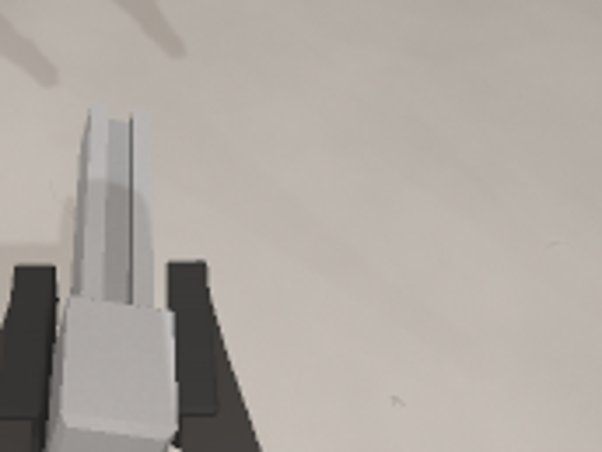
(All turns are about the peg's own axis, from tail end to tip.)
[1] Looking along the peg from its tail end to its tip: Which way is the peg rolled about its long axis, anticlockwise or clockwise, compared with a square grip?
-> clockwise
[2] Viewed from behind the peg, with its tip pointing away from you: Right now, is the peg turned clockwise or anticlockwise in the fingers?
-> clockwise
